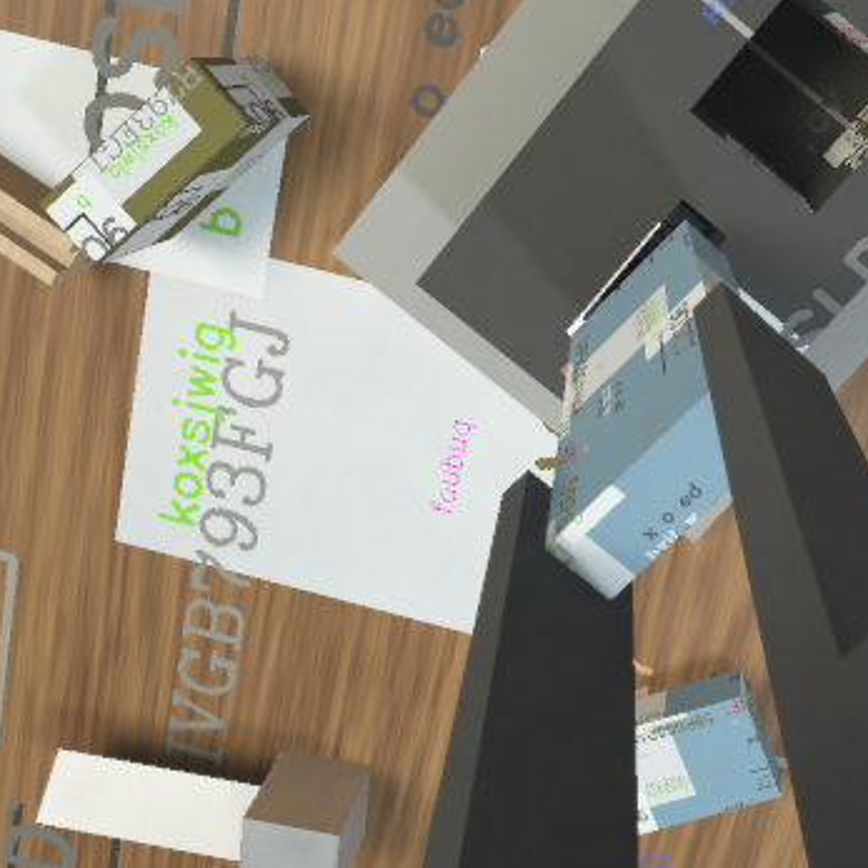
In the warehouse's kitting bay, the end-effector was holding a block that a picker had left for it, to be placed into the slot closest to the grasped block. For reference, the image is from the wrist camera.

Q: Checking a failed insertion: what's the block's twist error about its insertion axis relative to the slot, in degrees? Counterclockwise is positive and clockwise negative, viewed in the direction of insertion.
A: -4°
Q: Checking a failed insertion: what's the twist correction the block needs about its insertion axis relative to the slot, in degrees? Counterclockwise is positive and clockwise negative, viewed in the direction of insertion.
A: 4°
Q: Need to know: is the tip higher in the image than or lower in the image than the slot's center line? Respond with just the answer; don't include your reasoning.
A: lower
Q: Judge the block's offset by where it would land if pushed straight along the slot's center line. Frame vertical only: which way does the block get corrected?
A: Toward the top
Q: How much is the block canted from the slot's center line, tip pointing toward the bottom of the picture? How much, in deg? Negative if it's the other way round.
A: -5
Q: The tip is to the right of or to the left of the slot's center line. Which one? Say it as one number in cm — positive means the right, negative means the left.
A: -0.05
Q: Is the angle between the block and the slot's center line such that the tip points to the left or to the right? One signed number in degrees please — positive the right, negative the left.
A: -6
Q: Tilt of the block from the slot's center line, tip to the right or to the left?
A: left
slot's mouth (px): (653, 278)
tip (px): (648, 295)
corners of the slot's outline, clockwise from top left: (682, 199), (728, 236), (626, 354), (581, 318)
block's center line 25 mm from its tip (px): (652, 339)
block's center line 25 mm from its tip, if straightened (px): (640, 329)
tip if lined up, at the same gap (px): (650, 291)
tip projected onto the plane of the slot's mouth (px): (651, 282)
